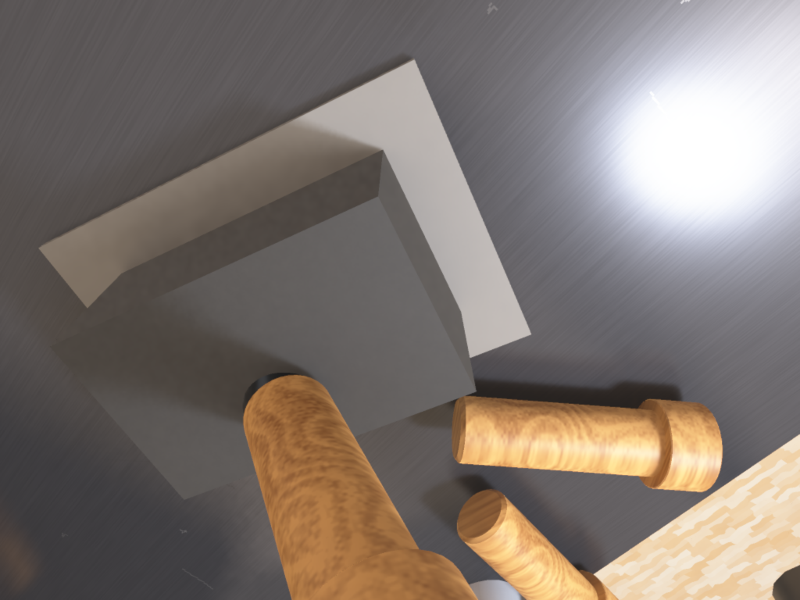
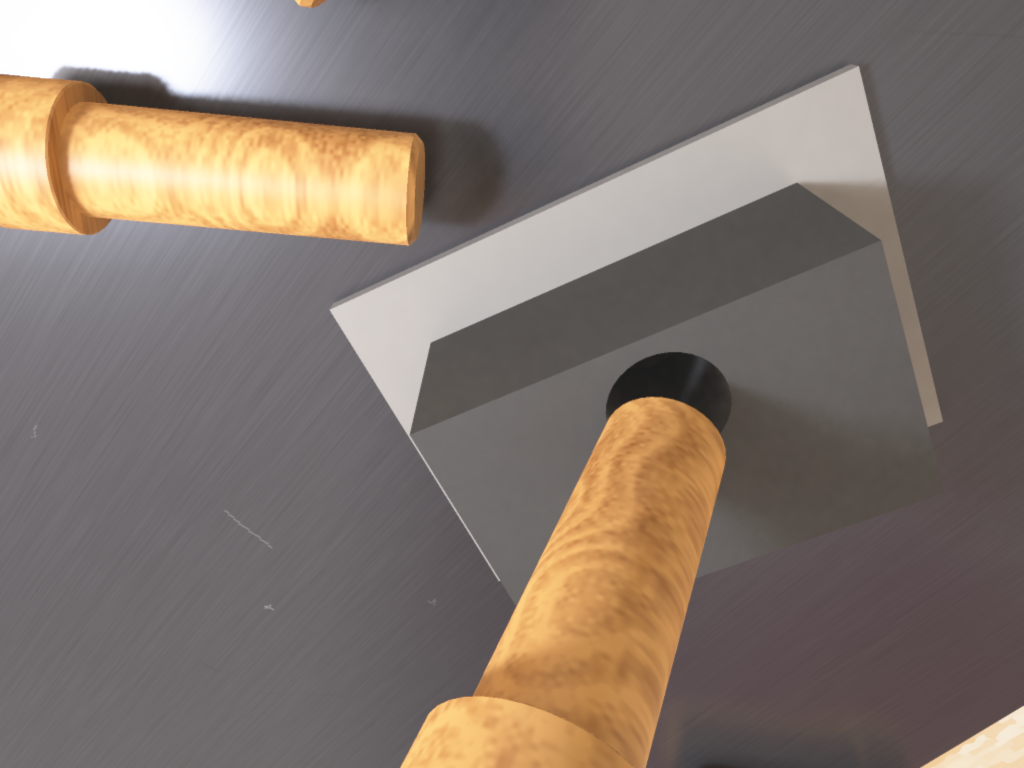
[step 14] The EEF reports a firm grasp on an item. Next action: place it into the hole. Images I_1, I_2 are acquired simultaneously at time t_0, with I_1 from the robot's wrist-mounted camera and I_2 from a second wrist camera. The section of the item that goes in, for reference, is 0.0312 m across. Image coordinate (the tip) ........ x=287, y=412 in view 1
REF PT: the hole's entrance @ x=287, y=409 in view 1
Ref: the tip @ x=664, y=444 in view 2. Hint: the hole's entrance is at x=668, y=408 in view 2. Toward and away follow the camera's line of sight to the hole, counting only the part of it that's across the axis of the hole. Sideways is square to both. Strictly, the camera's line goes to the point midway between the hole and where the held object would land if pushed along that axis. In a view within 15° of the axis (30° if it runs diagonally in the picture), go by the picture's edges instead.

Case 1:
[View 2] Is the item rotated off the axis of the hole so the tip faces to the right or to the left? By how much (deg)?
right, 23°
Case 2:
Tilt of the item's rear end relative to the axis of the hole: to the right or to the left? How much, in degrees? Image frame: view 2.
left, 23°
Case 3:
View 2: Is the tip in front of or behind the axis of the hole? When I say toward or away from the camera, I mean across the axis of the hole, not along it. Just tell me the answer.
behind
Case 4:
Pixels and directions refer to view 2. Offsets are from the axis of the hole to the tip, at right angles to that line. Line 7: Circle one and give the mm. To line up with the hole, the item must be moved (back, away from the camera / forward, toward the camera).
Forward, toward the camera, 4 mm
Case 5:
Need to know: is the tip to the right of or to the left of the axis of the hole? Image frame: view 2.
left
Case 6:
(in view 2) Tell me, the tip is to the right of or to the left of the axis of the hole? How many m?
left, 0.004 m
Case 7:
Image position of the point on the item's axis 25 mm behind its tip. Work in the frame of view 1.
x=304, y=452
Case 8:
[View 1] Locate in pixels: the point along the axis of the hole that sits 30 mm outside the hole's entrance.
x=272, y=468
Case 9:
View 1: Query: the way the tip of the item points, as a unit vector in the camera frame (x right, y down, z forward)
[-0.37, -0.33, 0.87]
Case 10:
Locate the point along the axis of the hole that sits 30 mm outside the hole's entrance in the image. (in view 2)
x=692, y=473
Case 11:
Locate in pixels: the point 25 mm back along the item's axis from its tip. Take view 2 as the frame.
x=640, y=507
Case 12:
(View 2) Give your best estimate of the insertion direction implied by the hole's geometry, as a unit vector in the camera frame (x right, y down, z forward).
[0.00, -0.47, 0.89]
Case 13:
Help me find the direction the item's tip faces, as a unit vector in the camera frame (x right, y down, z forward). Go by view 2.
[0.37, -0.53, 0.76]
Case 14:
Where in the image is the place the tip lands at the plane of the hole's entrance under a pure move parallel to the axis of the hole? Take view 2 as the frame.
x=658, y=426
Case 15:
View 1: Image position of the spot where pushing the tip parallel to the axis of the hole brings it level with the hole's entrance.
x=292, y=397
